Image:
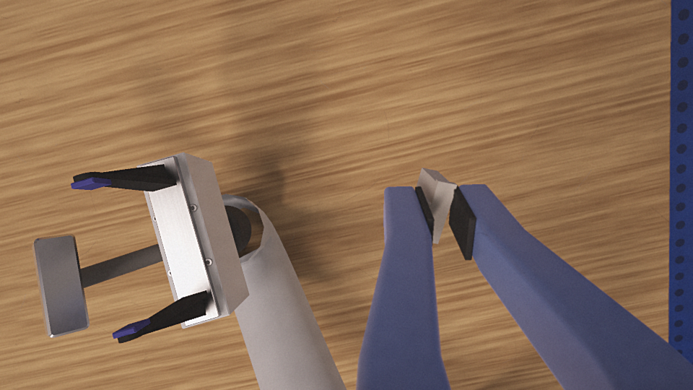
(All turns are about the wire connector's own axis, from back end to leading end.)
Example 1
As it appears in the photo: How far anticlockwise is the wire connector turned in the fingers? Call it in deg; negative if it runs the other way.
-15
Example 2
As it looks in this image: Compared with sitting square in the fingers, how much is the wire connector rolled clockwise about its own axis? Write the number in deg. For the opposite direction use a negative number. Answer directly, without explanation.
15
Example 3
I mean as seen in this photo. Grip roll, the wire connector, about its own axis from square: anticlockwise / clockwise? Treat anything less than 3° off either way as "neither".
Clockwise
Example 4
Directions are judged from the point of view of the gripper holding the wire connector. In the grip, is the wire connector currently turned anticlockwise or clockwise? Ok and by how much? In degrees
15° clockwise
